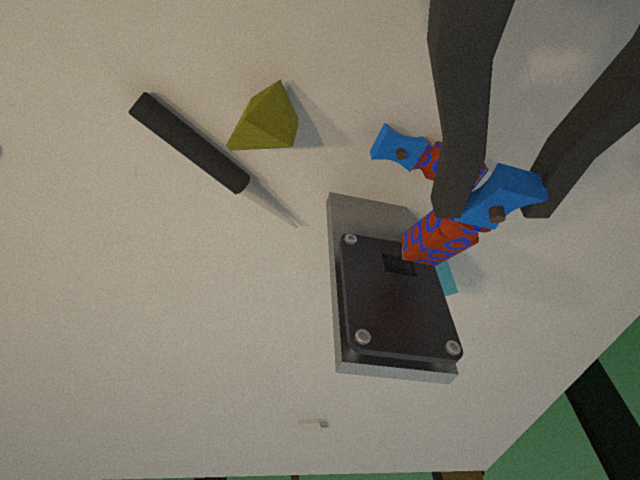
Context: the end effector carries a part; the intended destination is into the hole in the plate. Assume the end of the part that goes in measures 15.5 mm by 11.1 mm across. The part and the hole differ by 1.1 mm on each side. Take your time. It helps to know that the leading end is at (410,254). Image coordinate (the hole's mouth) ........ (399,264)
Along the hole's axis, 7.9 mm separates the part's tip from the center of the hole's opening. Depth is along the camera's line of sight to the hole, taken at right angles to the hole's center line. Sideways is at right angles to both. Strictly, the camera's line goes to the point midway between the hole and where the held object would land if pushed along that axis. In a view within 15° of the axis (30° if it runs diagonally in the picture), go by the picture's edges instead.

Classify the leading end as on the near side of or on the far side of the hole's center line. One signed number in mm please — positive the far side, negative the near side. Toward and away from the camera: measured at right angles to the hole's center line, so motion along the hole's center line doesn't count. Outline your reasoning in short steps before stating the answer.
Leading end at (410,254), hole at (399,264)
Gap along the axis ≈ 7.9 mm
Pushed straight in, it lands at (404,265)
Its miss has a component of 2.1 px to the far side
Scale that way ≈ 1.2 px/mm
Offset = 2.1 / 1.2 = 1.8 mm
Answer: +1.8
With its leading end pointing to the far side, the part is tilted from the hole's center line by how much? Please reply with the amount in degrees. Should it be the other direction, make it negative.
+19
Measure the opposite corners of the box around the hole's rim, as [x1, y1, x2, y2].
[382, 253, 417, 276]
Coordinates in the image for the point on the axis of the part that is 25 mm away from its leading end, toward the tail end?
(438,236)
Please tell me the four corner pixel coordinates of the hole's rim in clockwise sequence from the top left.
(382,253), (412,258), (417,276), (385,271)
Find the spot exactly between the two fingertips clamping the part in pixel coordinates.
(488,206)
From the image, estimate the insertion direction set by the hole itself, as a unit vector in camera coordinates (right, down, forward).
[-0.24, 0.71, 0.66]
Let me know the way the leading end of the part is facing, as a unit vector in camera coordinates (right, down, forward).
[-0.30, 0.37, 0.88]
